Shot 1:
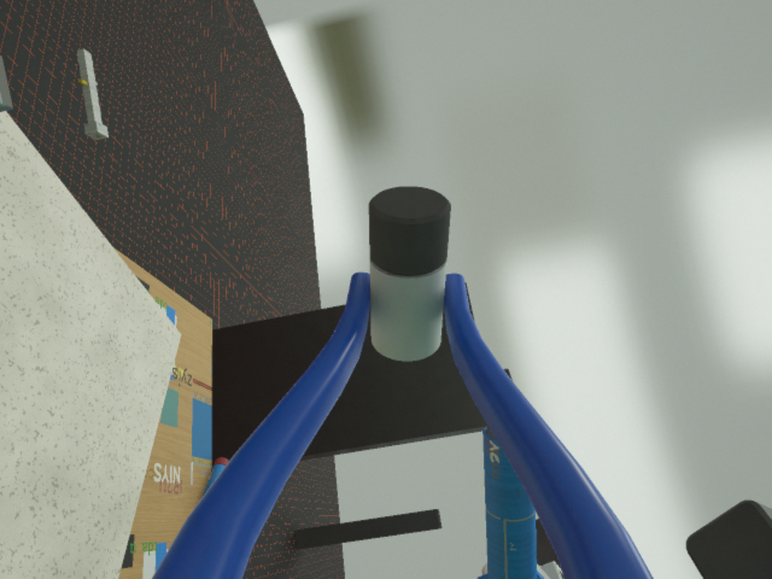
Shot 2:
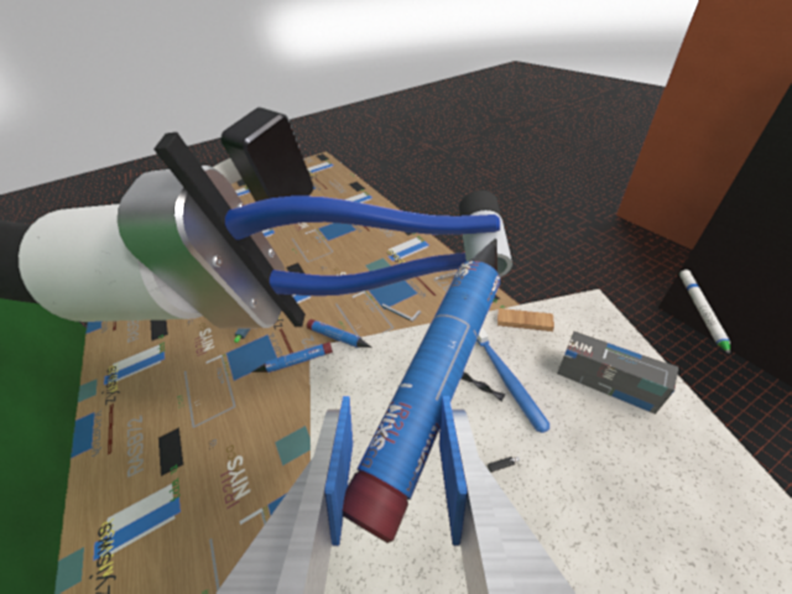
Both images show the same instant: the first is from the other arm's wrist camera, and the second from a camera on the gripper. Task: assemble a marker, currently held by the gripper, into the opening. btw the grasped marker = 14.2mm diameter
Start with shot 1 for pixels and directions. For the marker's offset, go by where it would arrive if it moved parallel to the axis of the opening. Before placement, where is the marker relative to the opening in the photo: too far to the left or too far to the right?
It's too far to the right.
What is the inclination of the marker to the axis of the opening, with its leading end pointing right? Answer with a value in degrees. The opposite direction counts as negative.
-8
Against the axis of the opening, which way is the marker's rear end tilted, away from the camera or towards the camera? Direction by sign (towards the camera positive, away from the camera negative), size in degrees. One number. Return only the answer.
25
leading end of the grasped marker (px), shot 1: (506, 369)
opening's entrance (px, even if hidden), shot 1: (405, 337)
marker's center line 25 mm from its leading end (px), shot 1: (508, 453)
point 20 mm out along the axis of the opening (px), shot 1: (404, 390)
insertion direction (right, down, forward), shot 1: [0.00, -0.82, -0.57]
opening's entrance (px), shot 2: (489, 267)
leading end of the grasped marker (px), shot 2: (495, 239)
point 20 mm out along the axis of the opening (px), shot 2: (497, 306)
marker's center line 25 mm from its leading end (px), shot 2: (472, 291)
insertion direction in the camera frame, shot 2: [0.00, -0.83, 0.56]
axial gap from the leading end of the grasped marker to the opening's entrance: 9.8 mm
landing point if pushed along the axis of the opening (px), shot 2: (491, 220)
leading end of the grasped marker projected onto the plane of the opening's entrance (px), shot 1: (511, 342)
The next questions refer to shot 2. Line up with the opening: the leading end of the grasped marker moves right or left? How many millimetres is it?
4.2 mm left
